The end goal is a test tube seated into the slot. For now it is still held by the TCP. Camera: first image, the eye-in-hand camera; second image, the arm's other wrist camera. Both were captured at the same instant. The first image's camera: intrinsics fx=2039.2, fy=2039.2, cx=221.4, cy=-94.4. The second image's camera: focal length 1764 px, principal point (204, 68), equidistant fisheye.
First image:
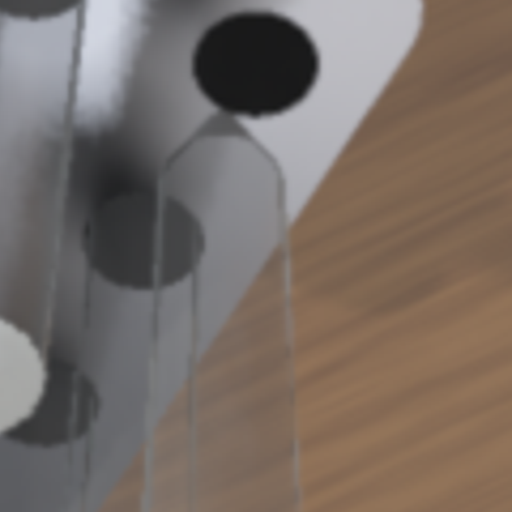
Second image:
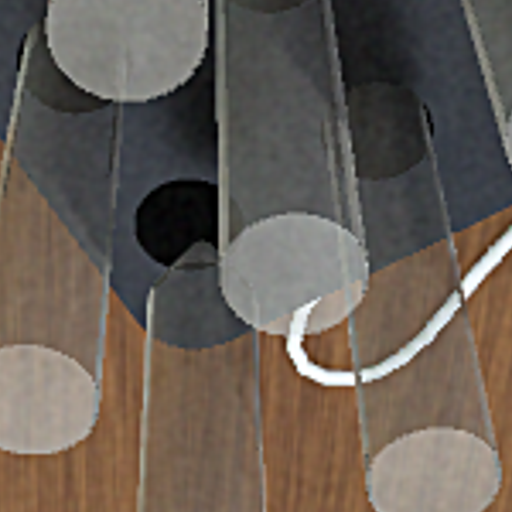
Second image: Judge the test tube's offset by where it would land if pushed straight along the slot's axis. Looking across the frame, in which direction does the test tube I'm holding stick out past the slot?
To the right.

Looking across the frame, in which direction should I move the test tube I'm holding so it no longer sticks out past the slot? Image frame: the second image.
To the left.

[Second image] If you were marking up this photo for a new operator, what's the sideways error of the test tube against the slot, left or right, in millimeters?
Right, 1.4 mm

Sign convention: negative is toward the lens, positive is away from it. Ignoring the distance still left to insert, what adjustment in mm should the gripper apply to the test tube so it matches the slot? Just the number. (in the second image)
2.8

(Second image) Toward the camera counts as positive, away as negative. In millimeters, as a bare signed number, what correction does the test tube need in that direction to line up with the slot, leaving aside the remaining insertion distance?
-2.8

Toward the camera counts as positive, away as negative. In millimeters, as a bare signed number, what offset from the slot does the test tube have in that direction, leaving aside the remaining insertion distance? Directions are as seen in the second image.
2.8
